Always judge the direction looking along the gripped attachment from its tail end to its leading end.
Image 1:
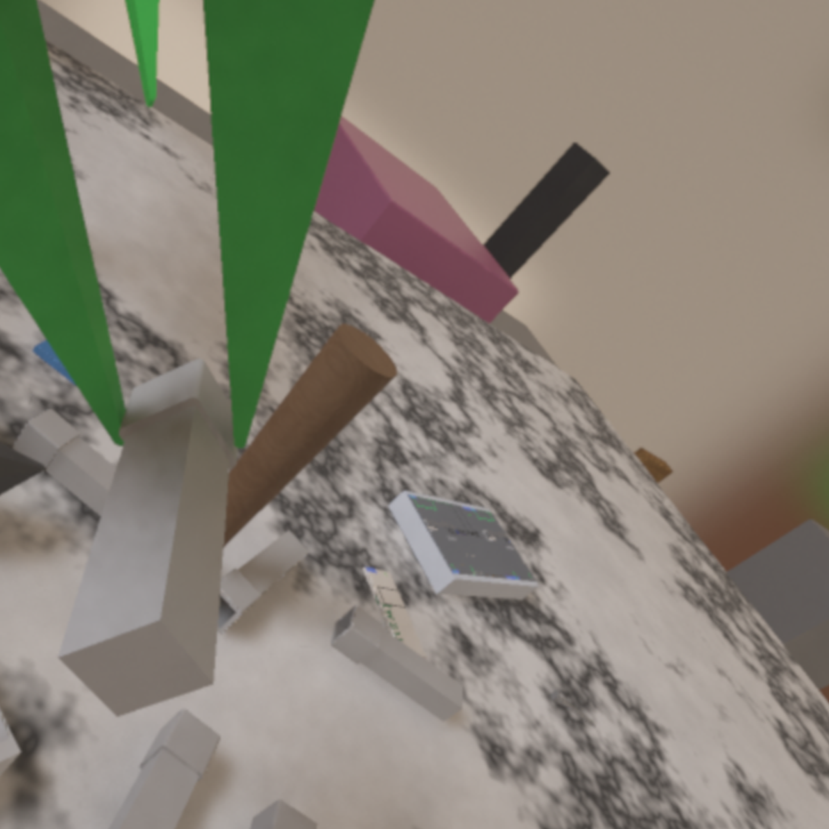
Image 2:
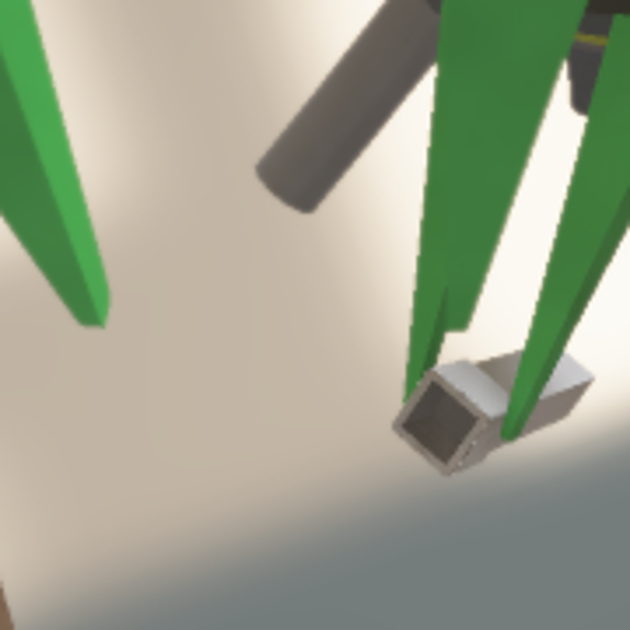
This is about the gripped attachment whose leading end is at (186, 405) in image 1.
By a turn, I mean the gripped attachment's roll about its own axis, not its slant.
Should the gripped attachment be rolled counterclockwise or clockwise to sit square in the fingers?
clockwise
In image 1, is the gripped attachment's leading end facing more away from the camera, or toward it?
away
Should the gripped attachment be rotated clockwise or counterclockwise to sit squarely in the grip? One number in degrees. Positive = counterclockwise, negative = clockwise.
-26
